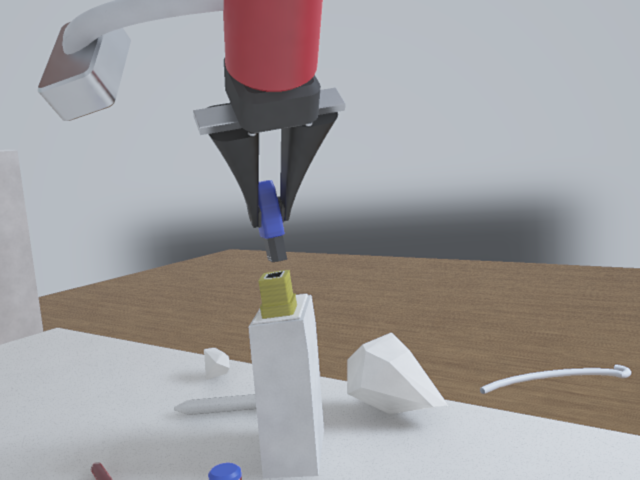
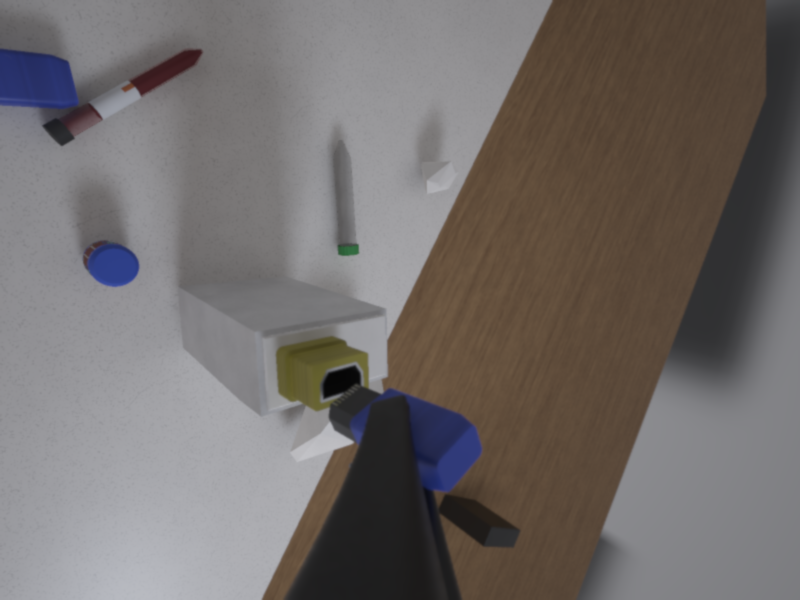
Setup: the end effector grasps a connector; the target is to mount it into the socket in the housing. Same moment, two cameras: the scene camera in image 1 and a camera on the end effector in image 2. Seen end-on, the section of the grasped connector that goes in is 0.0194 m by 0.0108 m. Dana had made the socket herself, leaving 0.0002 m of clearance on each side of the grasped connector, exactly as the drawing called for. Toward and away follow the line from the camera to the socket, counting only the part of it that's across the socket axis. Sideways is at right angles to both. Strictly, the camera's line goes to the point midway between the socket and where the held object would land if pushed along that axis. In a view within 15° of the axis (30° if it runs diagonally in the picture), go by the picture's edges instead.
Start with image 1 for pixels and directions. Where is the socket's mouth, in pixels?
(274, 275)
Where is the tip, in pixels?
(277, 259)
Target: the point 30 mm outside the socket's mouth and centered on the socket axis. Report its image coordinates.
(267, 235)
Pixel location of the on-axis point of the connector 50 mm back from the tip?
(263, 192)
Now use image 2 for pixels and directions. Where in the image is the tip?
(347, 404)
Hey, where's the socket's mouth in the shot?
(342, 380)
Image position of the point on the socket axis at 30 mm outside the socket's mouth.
(388, 402)
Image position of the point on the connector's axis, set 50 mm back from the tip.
(441, 448)
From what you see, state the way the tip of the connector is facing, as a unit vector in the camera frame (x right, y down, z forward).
[-0.66, -0.10, 0.74]
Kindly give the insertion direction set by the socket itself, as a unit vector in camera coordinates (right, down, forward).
[-0.67, -0.14, 0.73]
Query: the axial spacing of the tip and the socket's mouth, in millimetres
12 mm
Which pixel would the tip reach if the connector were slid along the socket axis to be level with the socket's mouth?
(331, 395)
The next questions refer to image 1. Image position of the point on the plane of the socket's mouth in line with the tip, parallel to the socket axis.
(279, 275)
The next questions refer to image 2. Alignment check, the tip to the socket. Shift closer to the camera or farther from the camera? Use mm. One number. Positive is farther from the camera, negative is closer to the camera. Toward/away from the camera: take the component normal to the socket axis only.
2
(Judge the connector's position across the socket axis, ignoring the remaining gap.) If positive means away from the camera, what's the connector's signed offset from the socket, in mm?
-2 mm
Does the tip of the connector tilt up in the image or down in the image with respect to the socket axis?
down
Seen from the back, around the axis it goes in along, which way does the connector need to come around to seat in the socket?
Clockwise
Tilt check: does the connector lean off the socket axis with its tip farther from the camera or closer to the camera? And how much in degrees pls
farther, 2°
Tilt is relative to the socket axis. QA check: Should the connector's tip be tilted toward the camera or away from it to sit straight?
The tip should be tilted 2° toward the camera.
